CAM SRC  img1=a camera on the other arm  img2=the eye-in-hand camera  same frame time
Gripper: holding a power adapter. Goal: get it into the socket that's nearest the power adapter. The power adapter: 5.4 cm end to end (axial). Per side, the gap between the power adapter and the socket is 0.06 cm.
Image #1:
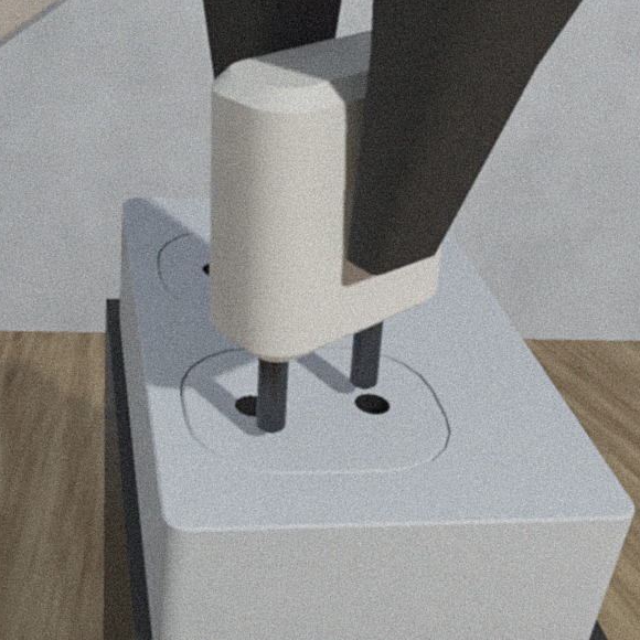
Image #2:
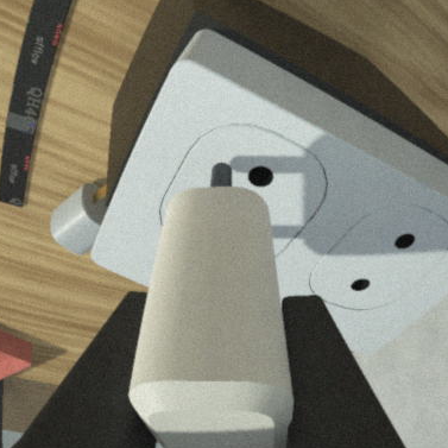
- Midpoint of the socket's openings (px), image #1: (312, 404)
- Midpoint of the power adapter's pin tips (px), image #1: (318, 404)
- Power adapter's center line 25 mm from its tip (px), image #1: (328, 257)
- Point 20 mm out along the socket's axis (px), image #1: (328, 294)
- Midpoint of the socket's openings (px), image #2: (240, 206)
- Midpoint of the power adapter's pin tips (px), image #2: (225, 206)
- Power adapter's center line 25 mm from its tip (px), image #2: (222, 293)
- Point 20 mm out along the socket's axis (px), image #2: (235, 271)
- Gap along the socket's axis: 2.8 mm
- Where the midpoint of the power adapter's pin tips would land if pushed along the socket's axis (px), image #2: (226, 198)
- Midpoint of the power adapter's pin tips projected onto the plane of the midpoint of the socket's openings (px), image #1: (316, 419)
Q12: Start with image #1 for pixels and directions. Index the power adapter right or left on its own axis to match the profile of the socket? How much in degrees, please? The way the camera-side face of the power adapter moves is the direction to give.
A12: Left, 31°
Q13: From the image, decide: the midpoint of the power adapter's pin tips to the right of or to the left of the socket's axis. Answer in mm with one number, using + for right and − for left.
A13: 0.8
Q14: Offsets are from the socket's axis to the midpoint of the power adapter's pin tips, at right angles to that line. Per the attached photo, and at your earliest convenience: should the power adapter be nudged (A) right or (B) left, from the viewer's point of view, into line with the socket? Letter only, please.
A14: B
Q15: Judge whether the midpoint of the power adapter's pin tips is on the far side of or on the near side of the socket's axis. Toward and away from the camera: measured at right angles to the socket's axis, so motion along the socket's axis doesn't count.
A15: Near side
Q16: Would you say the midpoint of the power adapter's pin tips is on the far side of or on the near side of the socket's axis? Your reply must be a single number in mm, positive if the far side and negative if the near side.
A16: -3.6
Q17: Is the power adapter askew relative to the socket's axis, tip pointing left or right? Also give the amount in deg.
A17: Right, 4°
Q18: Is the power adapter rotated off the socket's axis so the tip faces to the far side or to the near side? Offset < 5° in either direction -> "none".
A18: none
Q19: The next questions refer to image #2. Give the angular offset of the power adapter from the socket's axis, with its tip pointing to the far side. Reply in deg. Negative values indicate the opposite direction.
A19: 2
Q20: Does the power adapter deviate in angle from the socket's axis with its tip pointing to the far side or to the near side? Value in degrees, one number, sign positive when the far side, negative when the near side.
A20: 2
